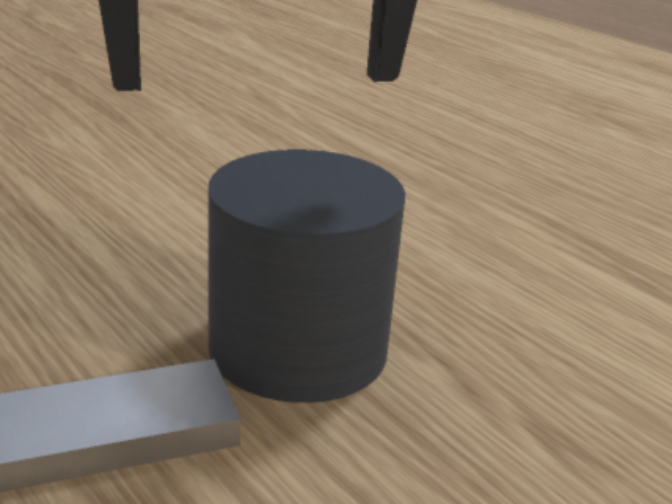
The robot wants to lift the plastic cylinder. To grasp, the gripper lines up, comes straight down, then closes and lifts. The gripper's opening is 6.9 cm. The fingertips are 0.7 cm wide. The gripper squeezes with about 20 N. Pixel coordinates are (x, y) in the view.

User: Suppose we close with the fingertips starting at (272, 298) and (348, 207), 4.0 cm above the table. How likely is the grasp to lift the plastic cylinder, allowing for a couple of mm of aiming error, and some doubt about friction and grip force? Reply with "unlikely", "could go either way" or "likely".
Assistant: likely
